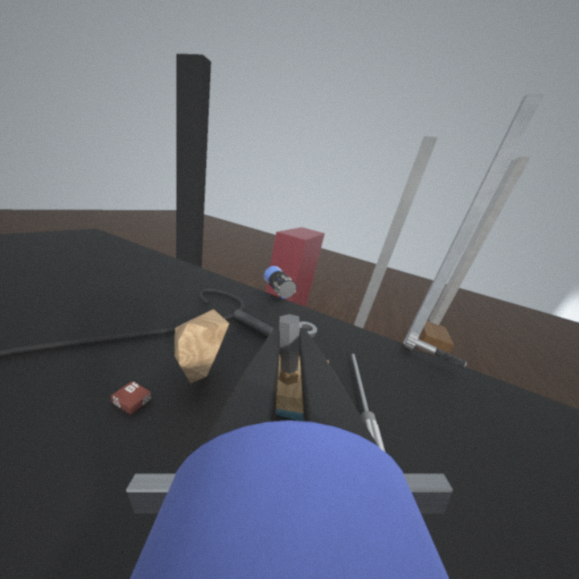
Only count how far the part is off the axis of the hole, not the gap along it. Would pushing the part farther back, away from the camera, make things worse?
Yes
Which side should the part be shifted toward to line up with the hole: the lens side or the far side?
the lens side
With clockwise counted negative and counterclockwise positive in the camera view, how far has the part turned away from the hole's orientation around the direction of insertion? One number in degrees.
+8°
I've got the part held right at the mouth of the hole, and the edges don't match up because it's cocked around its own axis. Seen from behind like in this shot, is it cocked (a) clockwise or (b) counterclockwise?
b
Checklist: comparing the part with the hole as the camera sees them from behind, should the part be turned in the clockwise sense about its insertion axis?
Yes
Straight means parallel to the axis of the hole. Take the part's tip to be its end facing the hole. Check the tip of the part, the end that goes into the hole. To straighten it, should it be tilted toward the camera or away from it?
Away from it
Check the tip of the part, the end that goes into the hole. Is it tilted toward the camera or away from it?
Toward the camera
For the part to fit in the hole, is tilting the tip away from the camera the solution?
Yes
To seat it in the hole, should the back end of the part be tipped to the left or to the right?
right
